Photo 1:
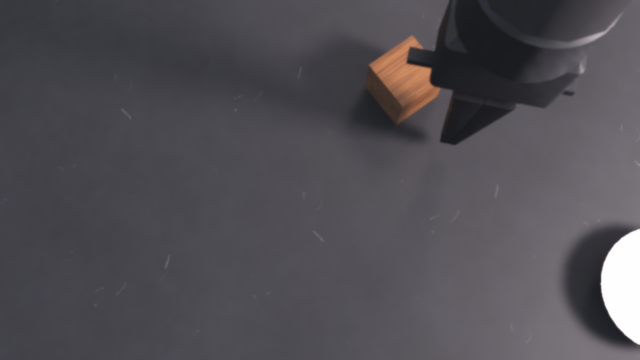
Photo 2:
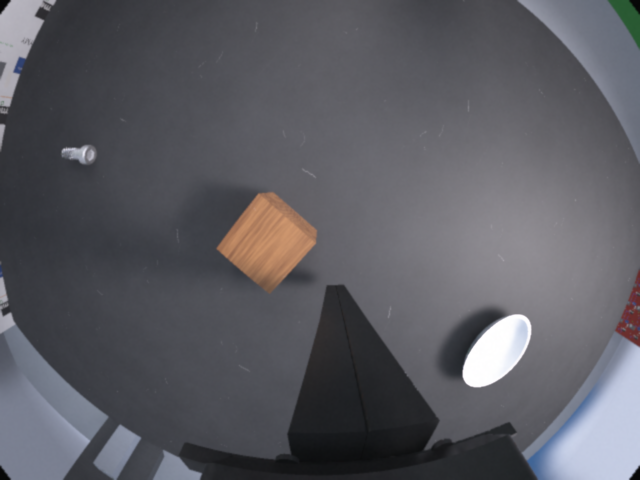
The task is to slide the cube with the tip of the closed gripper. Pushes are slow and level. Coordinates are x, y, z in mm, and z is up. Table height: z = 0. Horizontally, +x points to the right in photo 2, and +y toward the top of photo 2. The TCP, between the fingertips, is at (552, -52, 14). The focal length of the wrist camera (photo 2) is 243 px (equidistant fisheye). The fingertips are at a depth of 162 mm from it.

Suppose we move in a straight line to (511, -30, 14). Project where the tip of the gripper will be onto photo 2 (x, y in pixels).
(273, 258)

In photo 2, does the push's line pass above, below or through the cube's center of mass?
Below it

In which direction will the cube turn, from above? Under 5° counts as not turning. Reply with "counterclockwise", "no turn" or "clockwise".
clockwise

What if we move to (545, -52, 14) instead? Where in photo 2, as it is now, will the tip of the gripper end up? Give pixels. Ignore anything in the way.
(325, 289)
